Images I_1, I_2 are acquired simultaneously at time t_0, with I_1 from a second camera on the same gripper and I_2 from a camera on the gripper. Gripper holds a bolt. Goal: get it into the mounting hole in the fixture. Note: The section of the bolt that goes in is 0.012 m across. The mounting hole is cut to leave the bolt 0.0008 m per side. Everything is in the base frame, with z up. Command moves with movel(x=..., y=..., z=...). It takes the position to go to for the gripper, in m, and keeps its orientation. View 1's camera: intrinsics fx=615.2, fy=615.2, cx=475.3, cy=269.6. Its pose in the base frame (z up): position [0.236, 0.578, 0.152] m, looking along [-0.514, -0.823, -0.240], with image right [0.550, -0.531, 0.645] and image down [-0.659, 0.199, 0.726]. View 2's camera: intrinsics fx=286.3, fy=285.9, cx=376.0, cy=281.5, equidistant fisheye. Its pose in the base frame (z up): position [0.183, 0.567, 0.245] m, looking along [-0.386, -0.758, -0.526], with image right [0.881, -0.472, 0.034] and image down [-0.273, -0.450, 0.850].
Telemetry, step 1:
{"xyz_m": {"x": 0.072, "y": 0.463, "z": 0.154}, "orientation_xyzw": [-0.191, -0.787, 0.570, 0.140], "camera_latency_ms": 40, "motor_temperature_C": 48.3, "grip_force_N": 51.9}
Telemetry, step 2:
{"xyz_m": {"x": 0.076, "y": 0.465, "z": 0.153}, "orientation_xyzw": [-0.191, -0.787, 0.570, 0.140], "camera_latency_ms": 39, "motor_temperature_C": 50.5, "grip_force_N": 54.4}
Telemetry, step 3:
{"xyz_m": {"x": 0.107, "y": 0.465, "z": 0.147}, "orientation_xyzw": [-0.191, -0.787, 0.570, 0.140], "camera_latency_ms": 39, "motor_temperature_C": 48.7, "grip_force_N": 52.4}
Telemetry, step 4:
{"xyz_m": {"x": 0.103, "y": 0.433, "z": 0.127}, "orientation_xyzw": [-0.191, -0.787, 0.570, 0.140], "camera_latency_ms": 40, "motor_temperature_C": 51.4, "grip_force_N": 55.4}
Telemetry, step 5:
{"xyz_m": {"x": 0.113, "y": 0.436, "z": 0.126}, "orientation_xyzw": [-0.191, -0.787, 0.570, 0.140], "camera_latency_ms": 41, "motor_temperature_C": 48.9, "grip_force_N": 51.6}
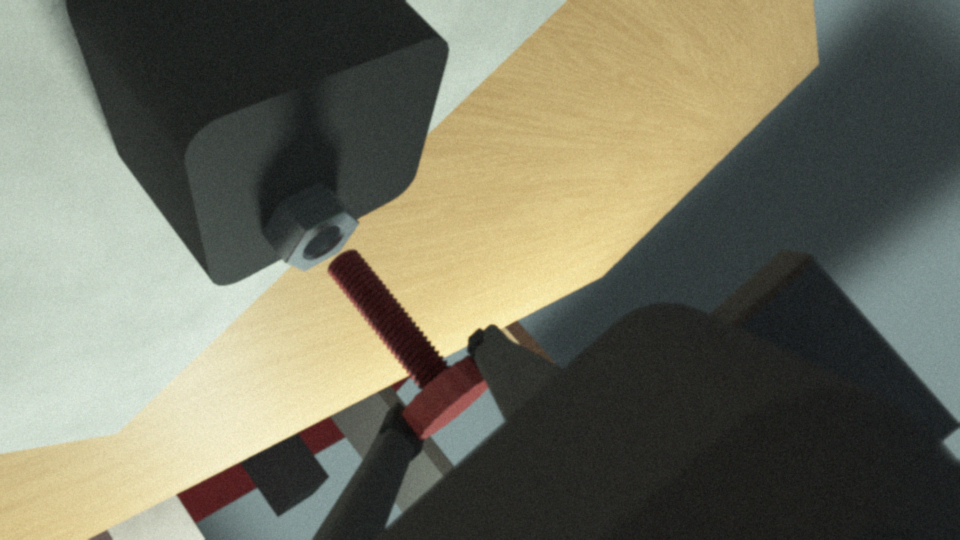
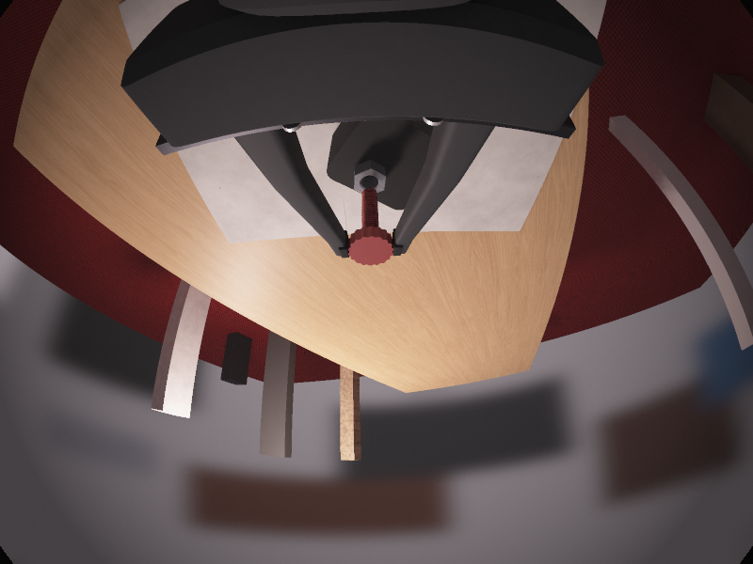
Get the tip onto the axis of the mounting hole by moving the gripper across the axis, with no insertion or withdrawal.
movel(x=0.116, y=0.440, z=0.126)
